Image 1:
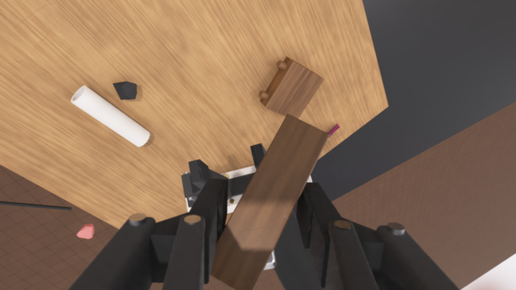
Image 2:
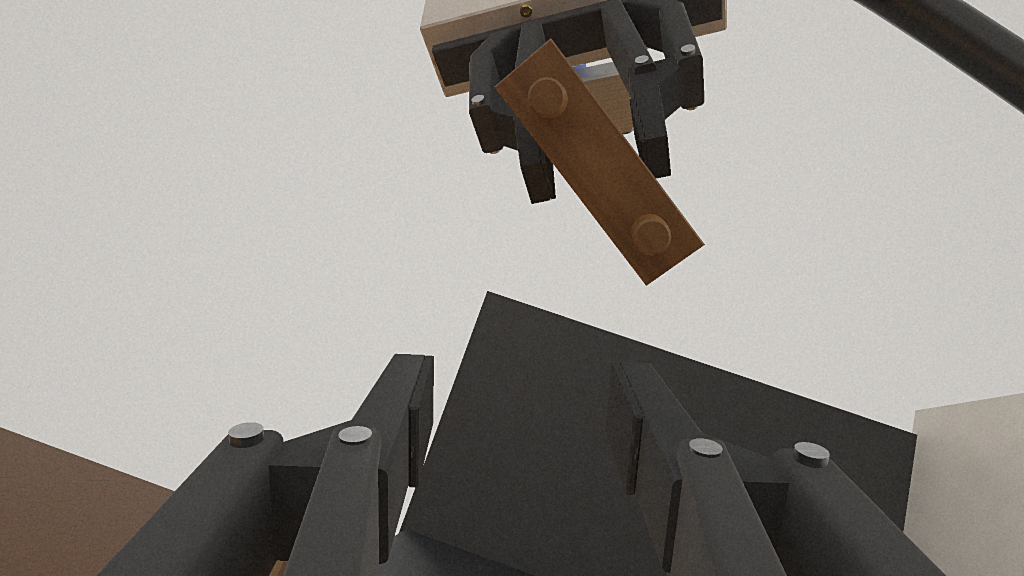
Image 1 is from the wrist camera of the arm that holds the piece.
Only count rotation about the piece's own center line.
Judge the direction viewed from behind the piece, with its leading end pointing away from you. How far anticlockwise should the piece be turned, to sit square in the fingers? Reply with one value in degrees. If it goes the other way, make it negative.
26

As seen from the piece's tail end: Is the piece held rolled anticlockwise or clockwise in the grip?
clockwise

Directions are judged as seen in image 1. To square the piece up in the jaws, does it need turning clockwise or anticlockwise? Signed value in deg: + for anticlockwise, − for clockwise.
26

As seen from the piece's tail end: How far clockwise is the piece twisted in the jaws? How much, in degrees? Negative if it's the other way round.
26
